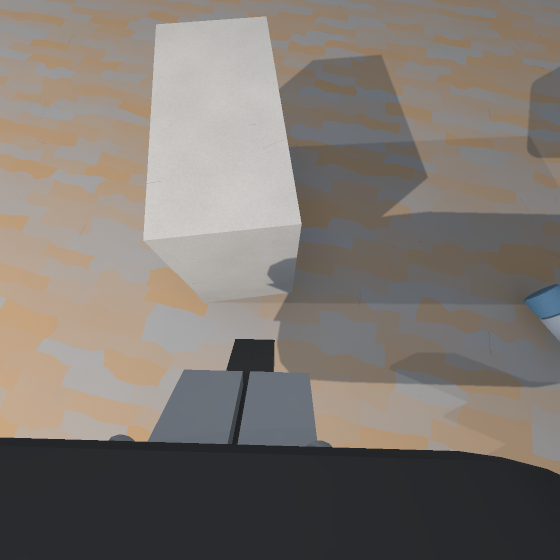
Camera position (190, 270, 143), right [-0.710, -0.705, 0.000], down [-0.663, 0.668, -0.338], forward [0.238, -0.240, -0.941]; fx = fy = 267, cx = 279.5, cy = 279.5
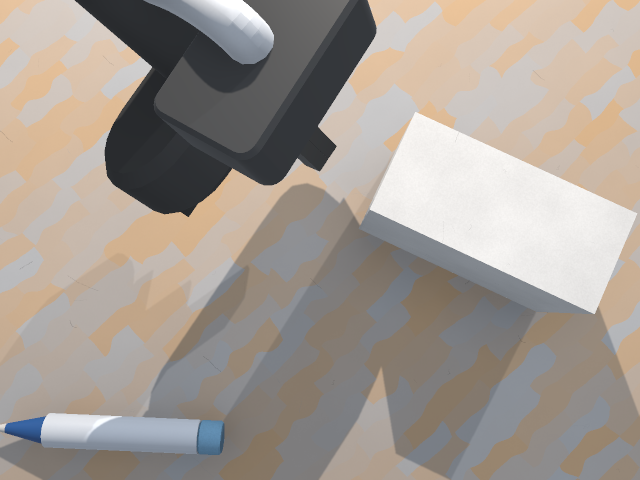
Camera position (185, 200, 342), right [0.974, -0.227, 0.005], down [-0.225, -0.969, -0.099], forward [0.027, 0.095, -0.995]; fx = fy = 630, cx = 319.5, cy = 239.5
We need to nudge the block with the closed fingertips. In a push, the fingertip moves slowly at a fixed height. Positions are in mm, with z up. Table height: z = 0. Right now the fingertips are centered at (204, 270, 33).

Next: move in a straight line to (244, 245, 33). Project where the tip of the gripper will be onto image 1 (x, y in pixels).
(236, 247)

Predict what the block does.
It slides along with almost no turn.

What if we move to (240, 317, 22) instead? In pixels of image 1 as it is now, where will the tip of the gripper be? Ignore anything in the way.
(120, 371)

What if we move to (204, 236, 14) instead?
(307, 303)
